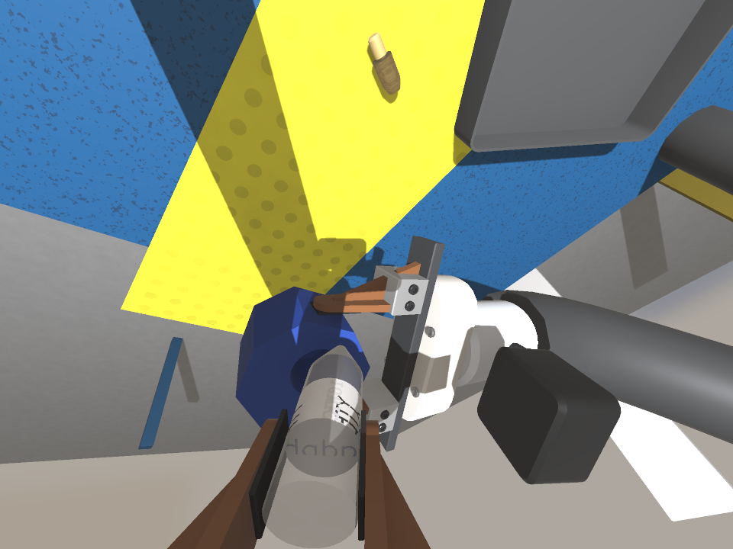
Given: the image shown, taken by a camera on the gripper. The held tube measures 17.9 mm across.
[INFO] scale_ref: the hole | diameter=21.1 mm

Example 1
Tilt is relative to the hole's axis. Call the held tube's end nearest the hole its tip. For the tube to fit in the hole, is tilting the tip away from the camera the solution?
No
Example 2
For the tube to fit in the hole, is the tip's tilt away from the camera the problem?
Yes
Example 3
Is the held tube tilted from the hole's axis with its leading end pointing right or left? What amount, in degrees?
Right, 20°
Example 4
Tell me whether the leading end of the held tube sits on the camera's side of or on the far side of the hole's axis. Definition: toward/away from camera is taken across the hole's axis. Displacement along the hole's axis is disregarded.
Camera's side
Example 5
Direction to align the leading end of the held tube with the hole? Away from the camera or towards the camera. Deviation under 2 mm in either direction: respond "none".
Away
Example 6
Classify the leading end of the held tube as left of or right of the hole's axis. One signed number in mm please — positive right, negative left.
11.1
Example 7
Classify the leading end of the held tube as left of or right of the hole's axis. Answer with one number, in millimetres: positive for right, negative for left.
11.1
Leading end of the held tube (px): (340, 350)
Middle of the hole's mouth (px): (317, 372)
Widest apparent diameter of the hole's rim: 56 px
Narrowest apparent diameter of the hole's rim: 42 px
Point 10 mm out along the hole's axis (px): (323, 390)
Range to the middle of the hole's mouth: 11.5 cm
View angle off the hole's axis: 40°
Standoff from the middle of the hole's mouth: 2.9 mm
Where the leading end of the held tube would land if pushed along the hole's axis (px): (338, 346)
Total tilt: 22°
